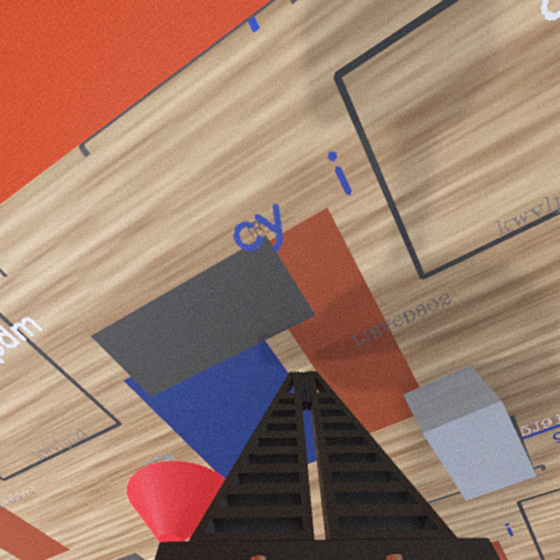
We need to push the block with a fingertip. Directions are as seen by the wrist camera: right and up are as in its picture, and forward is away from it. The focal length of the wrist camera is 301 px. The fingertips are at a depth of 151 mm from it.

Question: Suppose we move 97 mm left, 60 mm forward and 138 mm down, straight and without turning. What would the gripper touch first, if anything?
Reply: The cone
